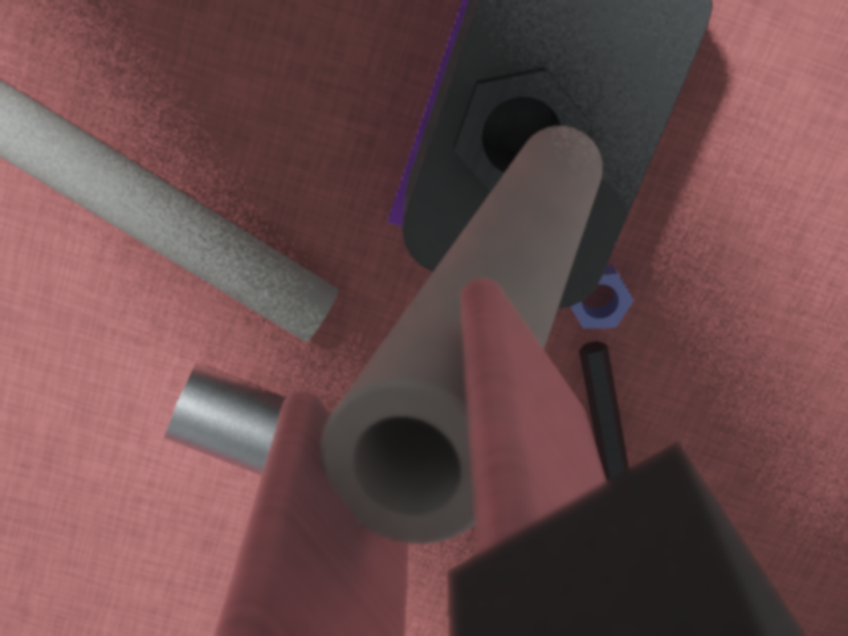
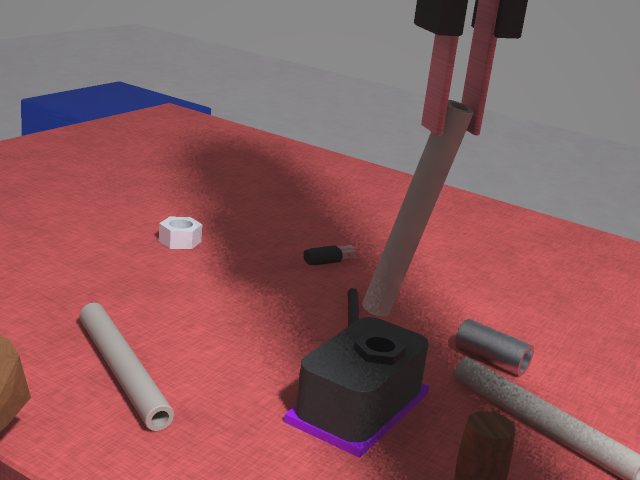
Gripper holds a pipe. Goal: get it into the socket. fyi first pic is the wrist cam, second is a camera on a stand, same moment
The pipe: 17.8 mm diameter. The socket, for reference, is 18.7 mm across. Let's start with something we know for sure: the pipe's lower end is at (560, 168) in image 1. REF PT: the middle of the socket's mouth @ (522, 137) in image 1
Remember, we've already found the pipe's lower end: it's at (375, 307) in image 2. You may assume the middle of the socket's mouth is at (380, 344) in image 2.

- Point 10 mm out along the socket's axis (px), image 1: (525, 146)
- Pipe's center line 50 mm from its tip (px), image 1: (527, 230)
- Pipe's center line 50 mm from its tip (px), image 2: (404, 238)
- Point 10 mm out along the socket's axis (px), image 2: (382, 330)
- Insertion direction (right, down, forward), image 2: [-0.11, 0.92, 0.39]
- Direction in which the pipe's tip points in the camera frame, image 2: [-0.31, 0.85, 0.43]
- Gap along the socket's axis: 23.3 mm
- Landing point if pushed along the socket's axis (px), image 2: (371, 341)
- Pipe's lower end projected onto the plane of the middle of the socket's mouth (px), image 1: (549, 144)
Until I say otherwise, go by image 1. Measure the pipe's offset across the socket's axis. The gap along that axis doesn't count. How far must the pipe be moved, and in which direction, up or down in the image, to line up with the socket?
1.7 mm up
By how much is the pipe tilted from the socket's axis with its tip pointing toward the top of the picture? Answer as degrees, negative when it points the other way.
-1
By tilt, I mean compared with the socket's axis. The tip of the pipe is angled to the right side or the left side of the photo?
It is angled to the right side.
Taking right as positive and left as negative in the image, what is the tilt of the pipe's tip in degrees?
12°
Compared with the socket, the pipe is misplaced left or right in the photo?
Right
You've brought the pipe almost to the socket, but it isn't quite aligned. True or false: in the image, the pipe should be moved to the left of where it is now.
True
